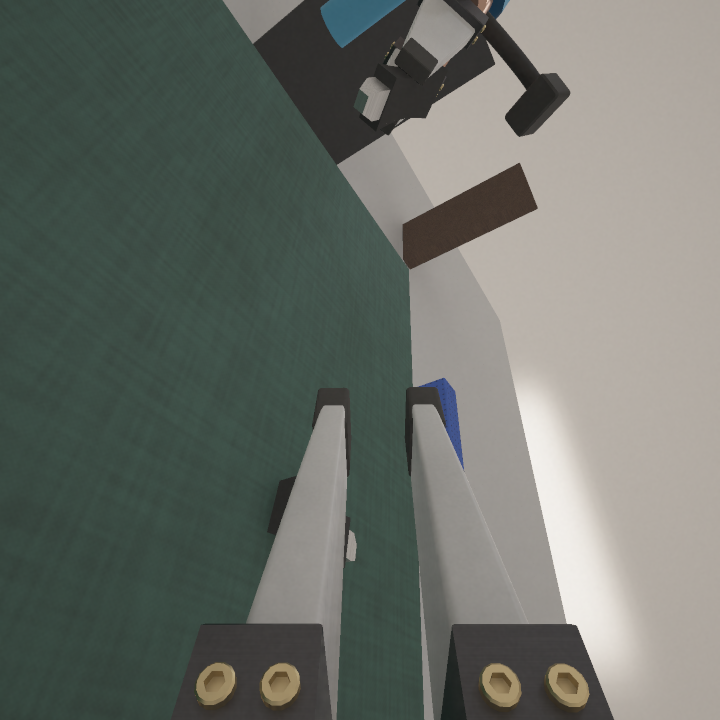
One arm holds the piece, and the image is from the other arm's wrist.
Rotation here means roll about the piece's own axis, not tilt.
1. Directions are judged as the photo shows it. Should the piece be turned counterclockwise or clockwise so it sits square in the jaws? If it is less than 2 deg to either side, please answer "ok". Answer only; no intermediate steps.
clockwise
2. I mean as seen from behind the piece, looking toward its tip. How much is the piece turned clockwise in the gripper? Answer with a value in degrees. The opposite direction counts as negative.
12
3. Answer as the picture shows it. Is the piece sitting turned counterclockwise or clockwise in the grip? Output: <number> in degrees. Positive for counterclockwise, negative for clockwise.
12
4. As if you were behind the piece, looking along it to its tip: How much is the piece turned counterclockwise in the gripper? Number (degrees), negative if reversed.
-12
